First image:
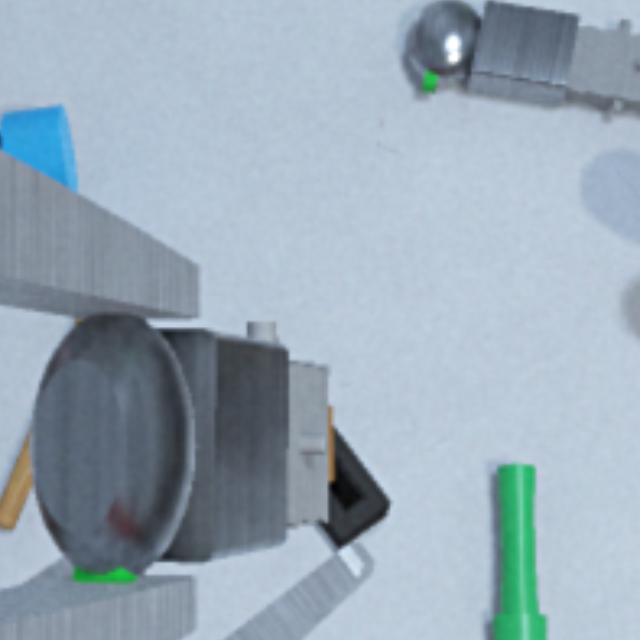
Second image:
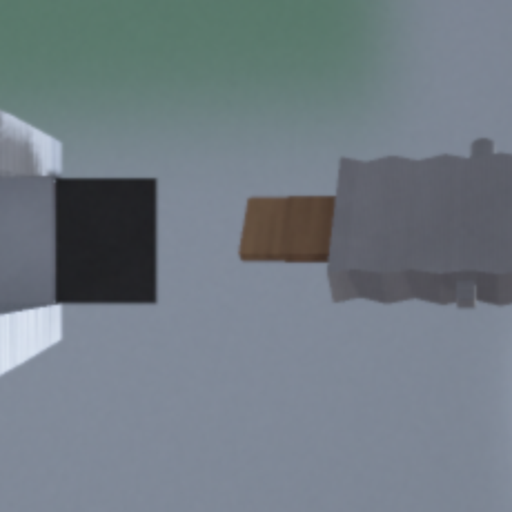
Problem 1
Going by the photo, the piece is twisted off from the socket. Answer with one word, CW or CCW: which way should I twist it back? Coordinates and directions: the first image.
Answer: CCW
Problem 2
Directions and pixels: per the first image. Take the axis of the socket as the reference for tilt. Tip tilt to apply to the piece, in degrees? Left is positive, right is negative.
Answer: +15.2°
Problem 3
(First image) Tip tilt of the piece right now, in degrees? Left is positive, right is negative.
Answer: -15.2°
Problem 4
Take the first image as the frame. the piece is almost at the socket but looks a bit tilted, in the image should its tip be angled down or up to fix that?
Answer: its tip should be angled down.
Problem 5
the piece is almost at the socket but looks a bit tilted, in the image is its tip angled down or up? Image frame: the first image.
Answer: its tip is angled up.
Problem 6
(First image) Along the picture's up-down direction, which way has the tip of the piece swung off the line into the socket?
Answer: Upward
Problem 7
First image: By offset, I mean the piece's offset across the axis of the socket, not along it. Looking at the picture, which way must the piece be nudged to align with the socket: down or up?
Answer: Down
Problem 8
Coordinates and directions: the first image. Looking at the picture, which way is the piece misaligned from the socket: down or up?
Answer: Up
